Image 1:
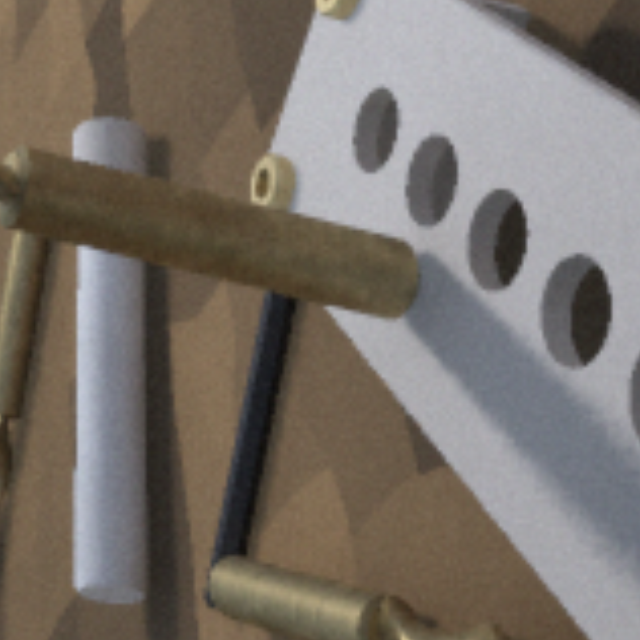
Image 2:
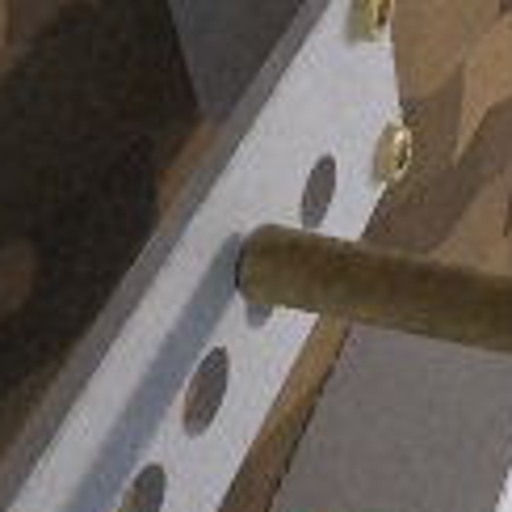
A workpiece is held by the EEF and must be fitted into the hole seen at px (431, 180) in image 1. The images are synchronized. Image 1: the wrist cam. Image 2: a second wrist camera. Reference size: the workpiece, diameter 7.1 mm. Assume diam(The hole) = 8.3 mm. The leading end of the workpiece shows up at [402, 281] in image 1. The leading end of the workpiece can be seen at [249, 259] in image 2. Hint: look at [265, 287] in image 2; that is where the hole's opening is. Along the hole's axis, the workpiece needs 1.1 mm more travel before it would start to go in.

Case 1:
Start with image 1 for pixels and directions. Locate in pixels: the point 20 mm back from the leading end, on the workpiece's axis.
[188, 229]

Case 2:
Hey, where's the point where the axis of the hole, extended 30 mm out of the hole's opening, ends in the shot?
[108, 106]

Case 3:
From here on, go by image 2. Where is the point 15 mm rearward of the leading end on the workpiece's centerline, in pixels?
[421, 295]

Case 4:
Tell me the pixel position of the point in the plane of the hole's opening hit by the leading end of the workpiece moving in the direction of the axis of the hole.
[236, 256]

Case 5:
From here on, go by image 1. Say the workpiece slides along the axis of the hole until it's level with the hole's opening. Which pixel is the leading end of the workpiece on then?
[414, 283]
